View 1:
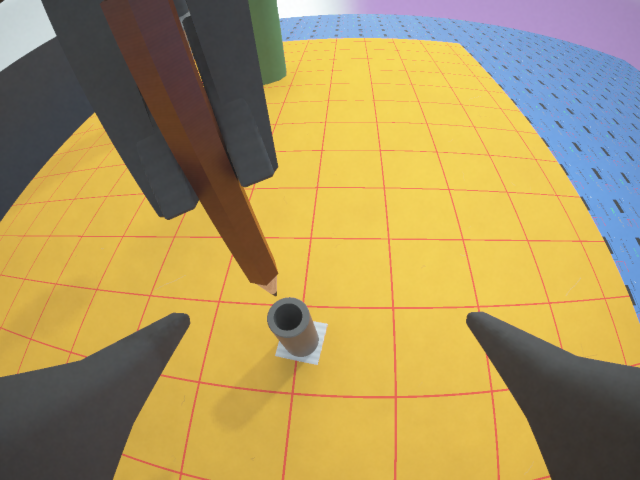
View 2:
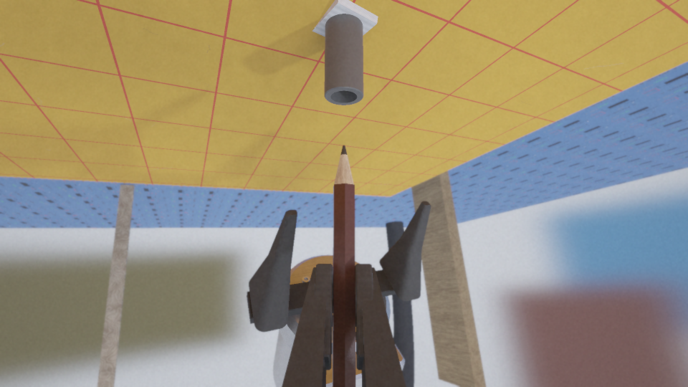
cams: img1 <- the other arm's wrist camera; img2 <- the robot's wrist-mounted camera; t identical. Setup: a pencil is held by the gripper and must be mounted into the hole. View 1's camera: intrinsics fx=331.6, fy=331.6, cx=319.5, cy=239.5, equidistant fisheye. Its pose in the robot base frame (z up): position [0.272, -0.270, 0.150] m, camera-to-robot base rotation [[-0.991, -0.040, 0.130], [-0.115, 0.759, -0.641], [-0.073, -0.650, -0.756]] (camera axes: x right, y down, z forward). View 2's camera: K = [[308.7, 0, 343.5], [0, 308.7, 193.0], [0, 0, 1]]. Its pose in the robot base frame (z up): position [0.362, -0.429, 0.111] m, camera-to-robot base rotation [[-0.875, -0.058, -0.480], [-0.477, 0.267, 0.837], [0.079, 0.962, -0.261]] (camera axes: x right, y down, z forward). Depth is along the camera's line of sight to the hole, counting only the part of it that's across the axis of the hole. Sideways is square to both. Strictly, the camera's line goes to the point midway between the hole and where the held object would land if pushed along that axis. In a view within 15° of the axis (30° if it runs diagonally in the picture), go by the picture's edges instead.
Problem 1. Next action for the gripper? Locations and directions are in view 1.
It's lined up and straight, so slide it straight in.
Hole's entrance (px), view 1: [287, 316]
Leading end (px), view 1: [275, 295]
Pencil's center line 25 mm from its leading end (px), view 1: [255, 258]
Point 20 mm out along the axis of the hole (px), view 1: [276, 296]
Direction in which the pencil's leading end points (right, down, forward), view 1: [0.10, 0.54, 0.83]
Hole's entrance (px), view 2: [343, 97]
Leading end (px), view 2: [343, 145]
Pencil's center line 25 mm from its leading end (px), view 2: [343, 203]
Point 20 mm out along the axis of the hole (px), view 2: [343, 141]
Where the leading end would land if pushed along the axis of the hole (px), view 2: [343, 97]
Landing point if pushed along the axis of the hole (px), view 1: [288, 317]
